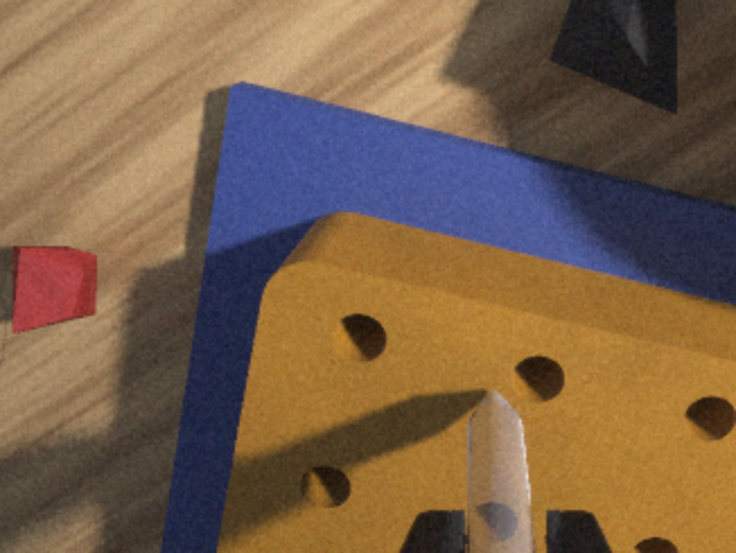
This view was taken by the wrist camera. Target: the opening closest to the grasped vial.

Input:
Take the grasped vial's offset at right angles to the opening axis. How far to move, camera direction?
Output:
2 mm toward the camera.

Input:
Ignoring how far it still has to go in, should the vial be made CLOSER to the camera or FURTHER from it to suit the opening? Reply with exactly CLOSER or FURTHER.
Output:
CLOSER
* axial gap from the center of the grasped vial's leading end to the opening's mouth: 1 mm

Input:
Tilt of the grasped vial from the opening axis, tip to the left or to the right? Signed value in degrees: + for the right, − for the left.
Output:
-3
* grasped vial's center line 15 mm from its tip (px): [496, 462]
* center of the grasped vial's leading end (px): [493, 395]
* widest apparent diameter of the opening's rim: 54 px
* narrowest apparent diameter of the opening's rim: 47 px
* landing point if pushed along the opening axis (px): [493, 390]
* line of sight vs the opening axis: 35°

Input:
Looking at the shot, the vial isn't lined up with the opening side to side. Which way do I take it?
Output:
Right
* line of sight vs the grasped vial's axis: 37°
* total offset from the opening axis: 8 mm
